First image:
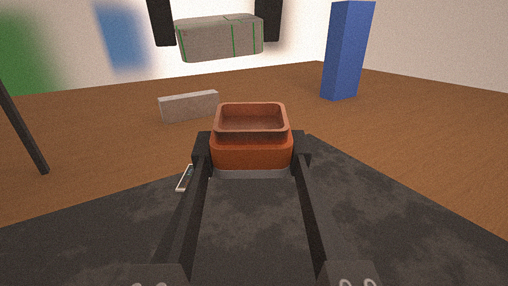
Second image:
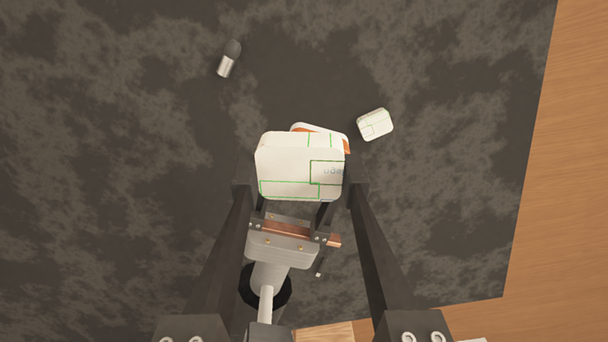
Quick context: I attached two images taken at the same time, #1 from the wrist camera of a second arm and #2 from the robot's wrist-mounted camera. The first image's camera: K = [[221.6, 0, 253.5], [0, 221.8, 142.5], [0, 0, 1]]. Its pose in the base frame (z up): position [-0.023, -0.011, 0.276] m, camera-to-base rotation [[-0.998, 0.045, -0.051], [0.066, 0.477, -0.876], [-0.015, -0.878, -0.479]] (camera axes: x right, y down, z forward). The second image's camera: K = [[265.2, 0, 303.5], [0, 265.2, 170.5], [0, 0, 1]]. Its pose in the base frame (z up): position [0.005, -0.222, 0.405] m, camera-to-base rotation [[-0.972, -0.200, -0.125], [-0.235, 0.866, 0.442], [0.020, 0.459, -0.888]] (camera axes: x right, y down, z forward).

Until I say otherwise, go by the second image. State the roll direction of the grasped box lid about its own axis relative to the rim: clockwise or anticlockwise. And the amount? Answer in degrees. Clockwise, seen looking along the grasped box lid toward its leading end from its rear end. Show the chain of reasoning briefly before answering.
Across its leading end, its midline runs from (262, 158) to (341, 160)
Matched to the rim, that would run from (262, 148) to (338, 169)
So it's rolled about 17° anticlockwise
So: 17° anticlockwise
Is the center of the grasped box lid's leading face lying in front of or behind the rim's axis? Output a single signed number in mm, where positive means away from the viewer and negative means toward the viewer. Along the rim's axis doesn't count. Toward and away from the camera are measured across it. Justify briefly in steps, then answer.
The second image: leading end at (301, 159), rim at (315, 172)
The first image: leading end at (220, 50), rim at (251, 115)
Let g be the gap along the axis, d the offset away from the second image's camera, and s the offset to the right in the second image
s ≈ -9.4 mm
In the second image it looks -7.7 mm out along the axis: 0.62 g + 0.78 d + 0.03 s = -7.7
In the first image it looks 39.7 mm out along the axis: 0.84 g - 0.52 d + 0.15 s = 39.7
Solving: g = 28.9 mm, d = -32.4 mm
So: -32.4
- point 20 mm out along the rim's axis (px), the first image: (250, 83)
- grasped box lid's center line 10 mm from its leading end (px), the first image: (218, 32)
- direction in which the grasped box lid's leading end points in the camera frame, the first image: [0.04, 0.79, 0.61]
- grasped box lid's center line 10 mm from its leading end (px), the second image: (300, 169)
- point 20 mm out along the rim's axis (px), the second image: (315, 189)
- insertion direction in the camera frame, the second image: [0.03, -0.62, 0.79]
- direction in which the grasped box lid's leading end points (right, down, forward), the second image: [0.06, -0.58, 0.81]
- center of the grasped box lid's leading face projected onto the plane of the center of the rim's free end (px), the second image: (302, 134)
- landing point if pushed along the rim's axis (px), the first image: (224, 93)
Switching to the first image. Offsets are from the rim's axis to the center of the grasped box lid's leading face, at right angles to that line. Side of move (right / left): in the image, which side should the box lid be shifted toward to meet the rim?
Right
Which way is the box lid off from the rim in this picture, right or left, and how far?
Left, 16.1 mm
